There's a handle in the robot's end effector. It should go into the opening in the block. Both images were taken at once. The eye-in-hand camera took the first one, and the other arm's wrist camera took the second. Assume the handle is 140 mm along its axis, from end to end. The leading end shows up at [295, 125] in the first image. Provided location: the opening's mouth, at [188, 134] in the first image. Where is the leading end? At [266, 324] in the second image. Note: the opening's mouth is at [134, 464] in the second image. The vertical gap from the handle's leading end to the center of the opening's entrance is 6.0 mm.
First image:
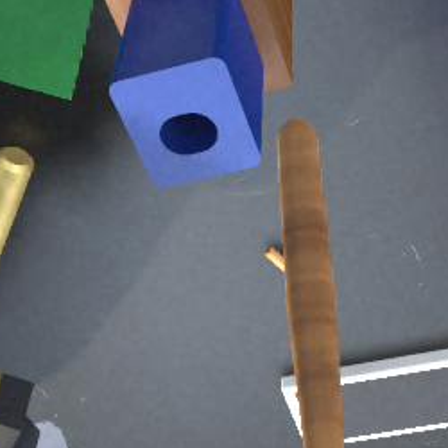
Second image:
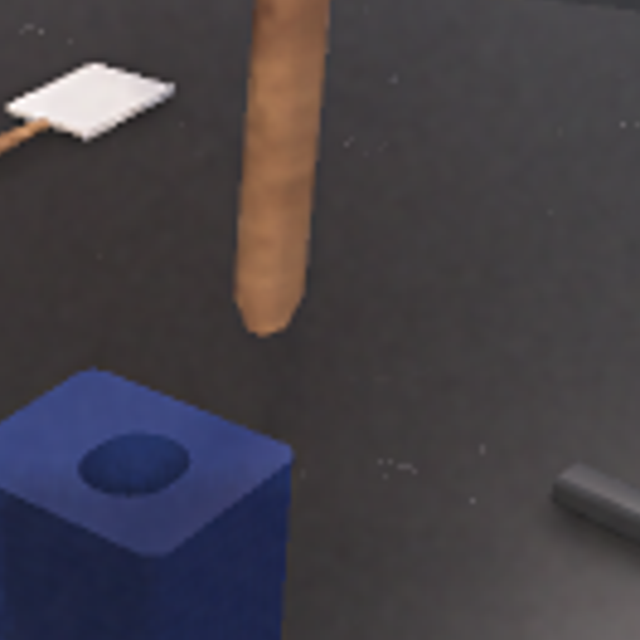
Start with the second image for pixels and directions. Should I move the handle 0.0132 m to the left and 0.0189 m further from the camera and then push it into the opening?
Not yet. That move goes the wrong way. Turn the handle 13° anticlockwise, as seen from its back end. Move the handle 0.0132 m to the left and 0.0189 m nearer to the camera. Then guide it straight in.

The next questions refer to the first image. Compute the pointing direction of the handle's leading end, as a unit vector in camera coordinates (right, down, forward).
[-0.04, -0.67, 0.74]

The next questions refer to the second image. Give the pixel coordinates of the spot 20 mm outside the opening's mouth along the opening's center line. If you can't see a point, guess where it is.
[136, 292]

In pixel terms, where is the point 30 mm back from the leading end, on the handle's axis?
[287, 57]

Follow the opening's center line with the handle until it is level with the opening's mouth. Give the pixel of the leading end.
[263, 372]

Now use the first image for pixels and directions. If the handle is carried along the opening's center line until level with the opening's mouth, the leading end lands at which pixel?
[295, 108]

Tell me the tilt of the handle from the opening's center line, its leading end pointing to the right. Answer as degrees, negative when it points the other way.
-2

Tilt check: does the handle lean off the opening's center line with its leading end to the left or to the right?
left
